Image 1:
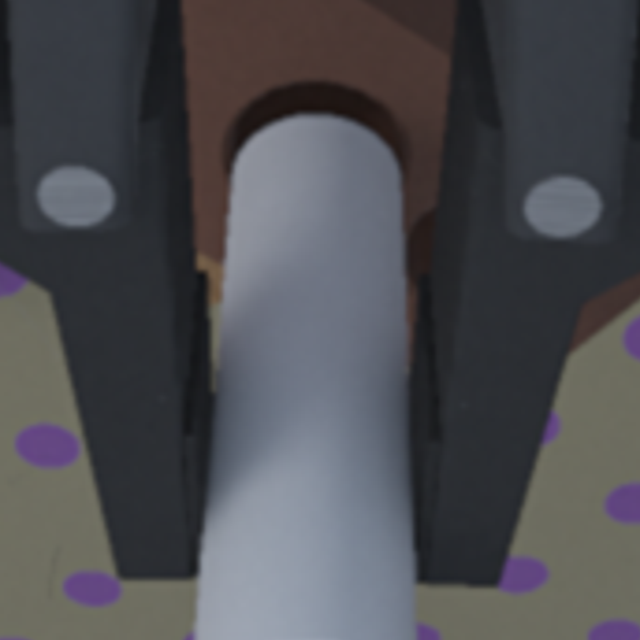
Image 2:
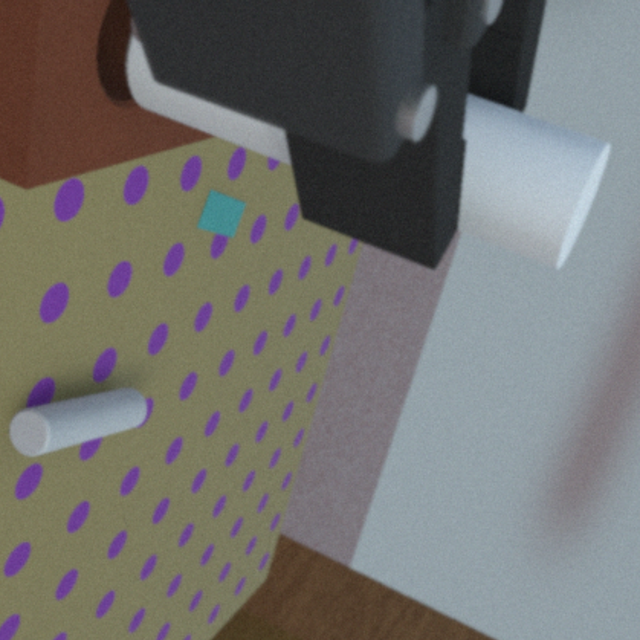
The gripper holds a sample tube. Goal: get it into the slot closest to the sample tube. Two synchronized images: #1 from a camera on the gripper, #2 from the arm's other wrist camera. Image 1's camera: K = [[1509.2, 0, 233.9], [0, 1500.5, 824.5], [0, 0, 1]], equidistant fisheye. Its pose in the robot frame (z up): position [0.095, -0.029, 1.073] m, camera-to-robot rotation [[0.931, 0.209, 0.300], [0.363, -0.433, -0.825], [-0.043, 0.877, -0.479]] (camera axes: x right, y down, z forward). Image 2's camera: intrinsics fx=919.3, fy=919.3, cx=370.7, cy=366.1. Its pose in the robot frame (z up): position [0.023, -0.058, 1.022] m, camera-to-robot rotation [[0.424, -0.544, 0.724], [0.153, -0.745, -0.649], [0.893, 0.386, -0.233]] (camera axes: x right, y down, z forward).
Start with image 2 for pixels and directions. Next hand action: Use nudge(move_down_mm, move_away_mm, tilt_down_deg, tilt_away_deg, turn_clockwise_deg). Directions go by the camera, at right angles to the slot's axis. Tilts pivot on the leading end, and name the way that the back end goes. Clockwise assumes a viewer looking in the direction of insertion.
nudge(-0.3, -0.3, 0, 0, 0)
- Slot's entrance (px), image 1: (316, 156)
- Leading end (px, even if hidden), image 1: (316, 176)
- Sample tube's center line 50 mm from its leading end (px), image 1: (308, 546)
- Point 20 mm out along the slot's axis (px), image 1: (315, 277)
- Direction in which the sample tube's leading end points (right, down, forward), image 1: [0.05, -0.88, 0.48]
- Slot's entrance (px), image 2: (139, 41)
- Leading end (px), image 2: (158, 50)
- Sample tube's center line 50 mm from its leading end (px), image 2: (473, 166)
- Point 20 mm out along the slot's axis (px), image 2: (258, 84)
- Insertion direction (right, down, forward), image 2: [-0.89, -0.39, 0.23]
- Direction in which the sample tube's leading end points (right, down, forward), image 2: [-0.89, -0.39, 0.24]
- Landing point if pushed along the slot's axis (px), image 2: (140, 43)
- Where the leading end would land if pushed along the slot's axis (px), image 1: (316, 160)
